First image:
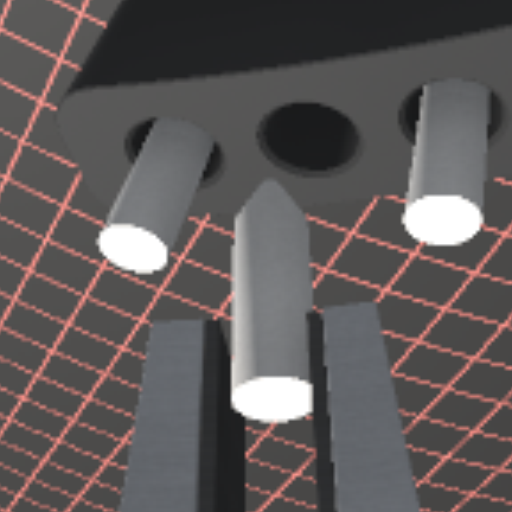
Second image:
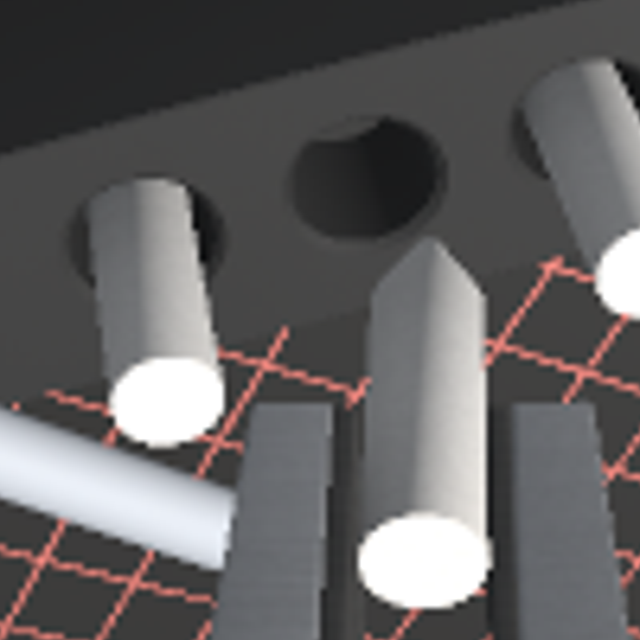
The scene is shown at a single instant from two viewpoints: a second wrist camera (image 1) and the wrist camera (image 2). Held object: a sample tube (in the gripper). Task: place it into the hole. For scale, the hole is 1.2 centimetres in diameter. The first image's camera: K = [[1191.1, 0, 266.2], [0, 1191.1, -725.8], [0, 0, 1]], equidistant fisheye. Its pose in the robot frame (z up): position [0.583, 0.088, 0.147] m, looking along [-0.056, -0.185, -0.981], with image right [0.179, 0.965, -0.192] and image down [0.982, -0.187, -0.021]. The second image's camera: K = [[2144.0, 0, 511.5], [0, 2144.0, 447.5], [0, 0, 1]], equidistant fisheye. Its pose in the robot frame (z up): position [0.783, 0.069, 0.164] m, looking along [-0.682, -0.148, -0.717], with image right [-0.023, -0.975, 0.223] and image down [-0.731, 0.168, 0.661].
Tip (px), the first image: x=270, y=184
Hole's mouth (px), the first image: x=310, y=140
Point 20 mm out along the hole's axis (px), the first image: x=280, y=244
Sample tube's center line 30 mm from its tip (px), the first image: x=274, y=365
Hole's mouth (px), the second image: x=365, y=186
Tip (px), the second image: x=427, y=249
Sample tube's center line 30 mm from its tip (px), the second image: x=424, y=512
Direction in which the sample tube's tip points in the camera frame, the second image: [-0.02, -0.65, 0.76]
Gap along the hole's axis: 9.1 mm
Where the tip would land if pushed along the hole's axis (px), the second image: x=406, y=182
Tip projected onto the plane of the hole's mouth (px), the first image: x=284, y=140
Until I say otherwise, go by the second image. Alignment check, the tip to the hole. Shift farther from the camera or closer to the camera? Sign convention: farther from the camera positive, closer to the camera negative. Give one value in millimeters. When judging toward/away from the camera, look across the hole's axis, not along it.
-0.8
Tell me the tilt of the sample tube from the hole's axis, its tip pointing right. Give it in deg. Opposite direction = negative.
11
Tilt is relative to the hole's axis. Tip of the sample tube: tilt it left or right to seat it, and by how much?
Left by 11°
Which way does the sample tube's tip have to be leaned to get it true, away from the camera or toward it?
Toward
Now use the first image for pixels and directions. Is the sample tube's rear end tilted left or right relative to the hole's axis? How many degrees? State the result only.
Right, 12°
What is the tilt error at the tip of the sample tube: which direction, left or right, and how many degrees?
Left, 12°
